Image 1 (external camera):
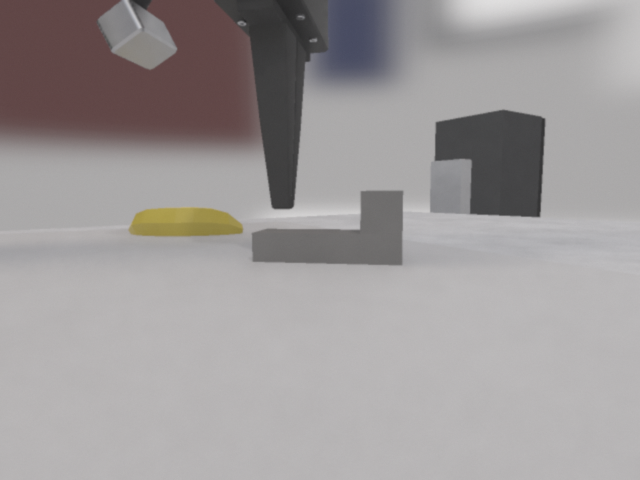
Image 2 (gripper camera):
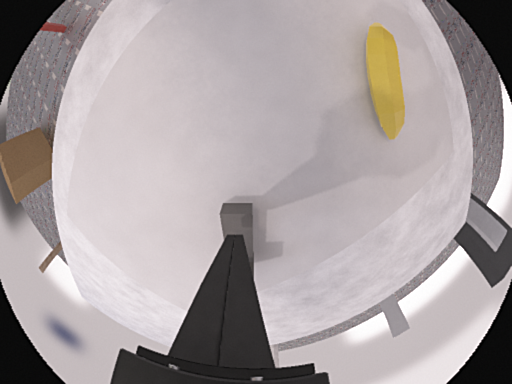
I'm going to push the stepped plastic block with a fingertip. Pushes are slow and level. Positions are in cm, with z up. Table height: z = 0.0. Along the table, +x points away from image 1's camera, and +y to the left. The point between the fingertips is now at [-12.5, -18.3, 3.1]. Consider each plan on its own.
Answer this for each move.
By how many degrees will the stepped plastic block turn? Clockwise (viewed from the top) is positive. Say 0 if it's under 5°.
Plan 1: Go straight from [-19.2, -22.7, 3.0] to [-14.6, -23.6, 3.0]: -12
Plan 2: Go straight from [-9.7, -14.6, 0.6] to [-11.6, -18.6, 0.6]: 0
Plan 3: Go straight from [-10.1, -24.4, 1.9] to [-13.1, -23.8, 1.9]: 21
